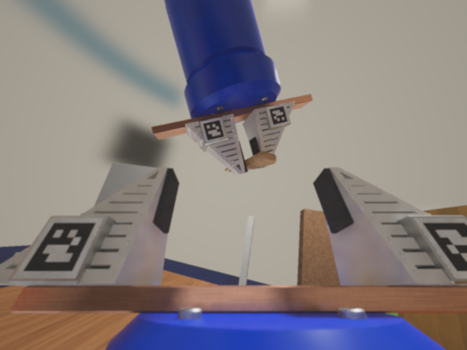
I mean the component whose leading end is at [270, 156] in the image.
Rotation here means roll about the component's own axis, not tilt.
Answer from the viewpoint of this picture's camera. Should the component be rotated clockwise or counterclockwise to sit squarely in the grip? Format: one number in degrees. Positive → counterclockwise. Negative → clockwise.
29.3
